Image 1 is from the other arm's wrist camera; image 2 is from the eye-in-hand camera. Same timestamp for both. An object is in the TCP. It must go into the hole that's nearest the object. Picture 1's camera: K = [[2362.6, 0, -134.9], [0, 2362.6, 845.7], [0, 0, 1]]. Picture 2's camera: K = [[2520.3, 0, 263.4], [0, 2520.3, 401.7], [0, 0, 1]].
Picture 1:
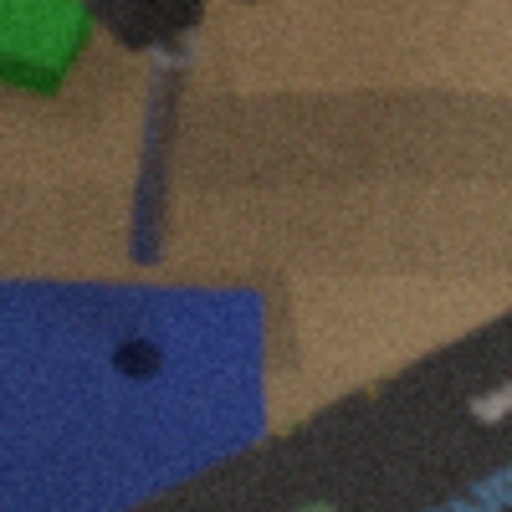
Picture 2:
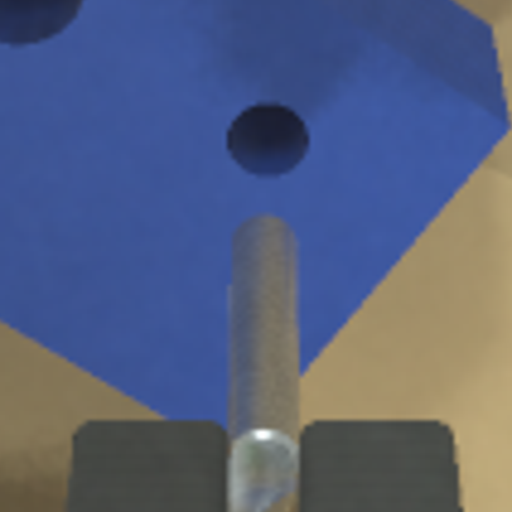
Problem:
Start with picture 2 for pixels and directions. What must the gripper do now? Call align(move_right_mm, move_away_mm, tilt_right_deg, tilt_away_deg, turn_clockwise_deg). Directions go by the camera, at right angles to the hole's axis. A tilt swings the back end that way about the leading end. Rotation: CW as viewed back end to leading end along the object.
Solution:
align(0.3, 0.4, 0, 0, 0)
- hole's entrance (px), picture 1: (137, 359)
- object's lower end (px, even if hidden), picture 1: (147, 254)
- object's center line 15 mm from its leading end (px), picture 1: (162, 144)
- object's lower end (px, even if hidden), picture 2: (263, 240)
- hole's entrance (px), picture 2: (267, 140)
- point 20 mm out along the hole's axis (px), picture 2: (268, 276)
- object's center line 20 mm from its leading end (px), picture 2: (263, 398)
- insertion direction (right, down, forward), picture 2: [0.00, -0.54, 0.84]
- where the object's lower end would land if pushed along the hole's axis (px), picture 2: (263, 135)
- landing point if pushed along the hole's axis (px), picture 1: (133, 358)
